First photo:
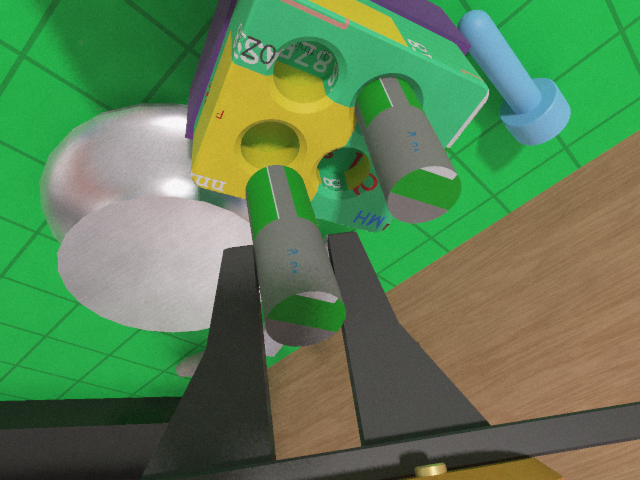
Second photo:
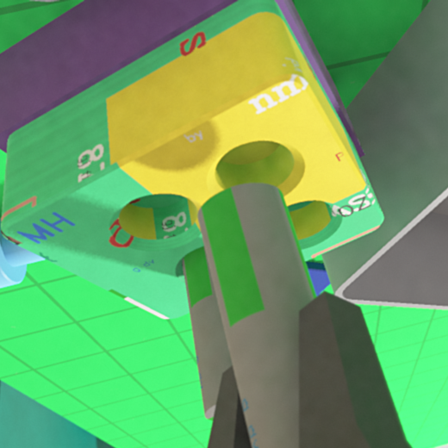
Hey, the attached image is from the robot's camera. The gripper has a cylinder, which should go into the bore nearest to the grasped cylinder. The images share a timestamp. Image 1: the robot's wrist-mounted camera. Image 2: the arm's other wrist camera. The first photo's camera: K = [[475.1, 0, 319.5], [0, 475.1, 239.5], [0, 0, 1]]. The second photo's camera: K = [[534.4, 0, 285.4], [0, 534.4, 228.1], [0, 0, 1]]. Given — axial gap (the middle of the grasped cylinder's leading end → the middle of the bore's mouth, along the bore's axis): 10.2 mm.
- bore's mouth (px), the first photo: (270, 151)
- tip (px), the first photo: (275, 191)
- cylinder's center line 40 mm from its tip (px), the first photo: (300, 294)
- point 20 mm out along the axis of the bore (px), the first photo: (276, 197)
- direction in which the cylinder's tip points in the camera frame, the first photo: [-0.20, -0.63, 0.75]
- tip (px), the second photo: (241, 208)
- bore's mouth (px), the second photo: (256, 176)
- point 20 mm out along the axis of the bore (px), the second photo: (278, 256)
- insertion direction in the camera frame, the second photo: [-0.23, -0.80, 0.55]
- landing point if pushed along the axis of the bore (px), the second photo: (231, 168)
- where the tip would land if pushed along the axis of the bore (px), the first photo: (272, 168)

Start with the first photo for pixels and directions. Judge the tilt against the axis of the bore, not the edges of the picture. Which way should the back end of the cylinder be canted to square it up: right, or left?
It should be canted left.

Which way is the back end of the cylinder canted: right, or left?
It's canted right.

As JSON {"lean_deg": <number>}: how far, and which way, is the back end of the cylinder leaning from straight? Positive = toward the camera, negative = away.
{"lean_deg": 6.5}

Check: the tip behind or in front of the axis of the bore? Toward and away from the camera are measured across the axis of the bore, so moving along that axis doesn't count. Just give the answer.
behind
